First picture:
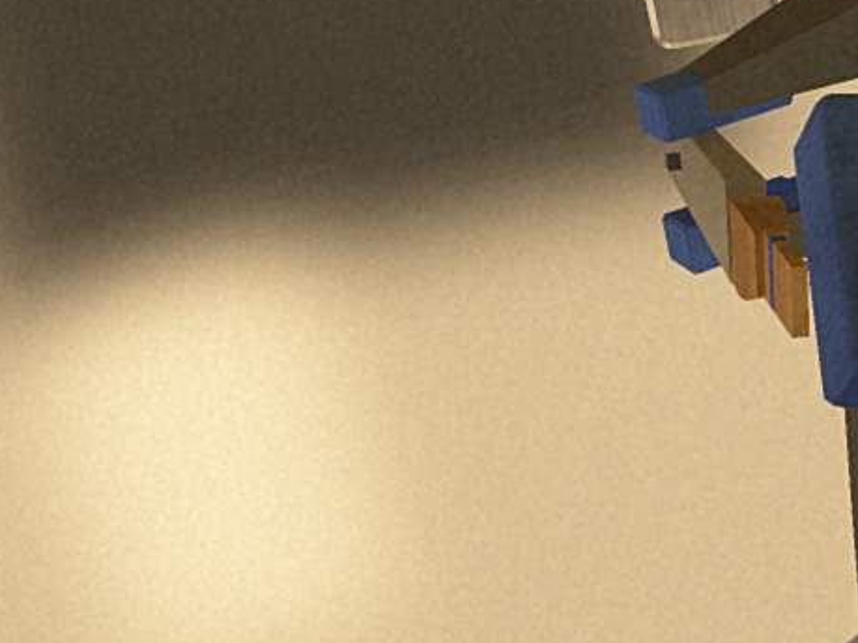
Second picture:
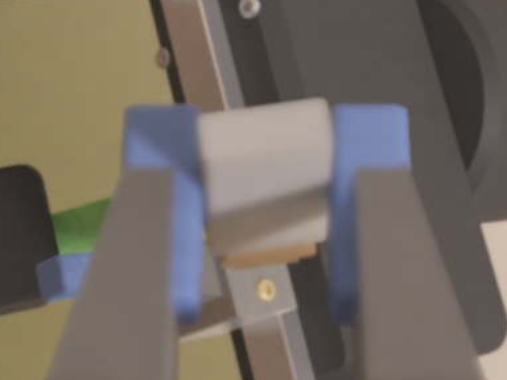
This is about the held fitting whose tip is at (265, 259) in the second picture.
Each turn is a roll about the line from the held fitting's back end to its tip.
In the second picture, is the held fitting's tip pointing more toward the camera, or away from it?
away

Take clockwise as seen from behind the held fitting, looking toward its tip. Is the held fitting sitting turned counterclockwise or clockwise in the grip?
counterclockwise
